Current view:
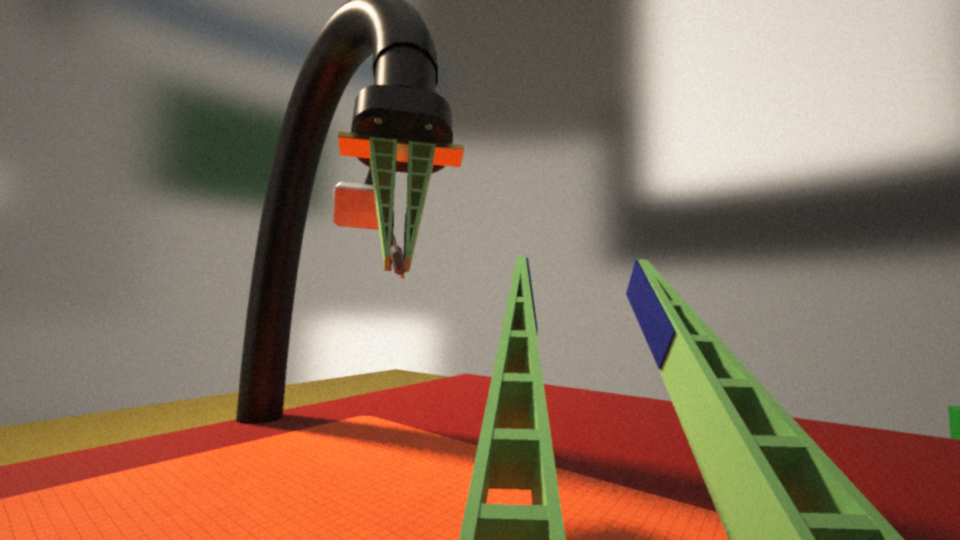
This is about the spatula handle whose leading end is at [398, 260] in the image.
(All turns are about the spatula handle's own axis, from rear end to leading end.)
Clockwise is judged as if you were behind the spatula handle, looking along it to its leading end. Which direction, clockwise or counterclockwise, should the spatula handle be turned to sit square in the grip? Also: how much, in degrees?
Counterclockwise, 16°
